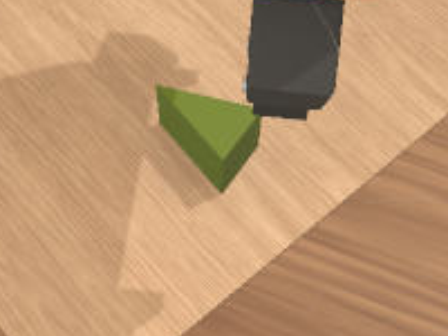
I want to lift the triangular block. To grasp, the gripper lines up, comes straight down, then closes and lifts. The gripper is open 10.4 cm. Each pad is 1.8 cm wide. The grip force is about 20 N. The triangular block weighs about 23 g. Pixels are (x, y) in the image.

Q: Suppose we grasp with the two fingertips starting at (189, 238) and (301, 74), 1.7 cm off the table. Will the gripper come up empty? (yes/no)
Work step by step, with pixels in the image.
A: Way in: clear.
The fingers overlap it by 1.5 cm from their tips.
Width at the pads: 3.2 cm
Once gripped, the pads press on it head-on.
Weight: about 23 g
Center of mass: (213, 136), 1.5 cm horizontally from the middle of where it's gripped
The pads can hold that.
Answer: no
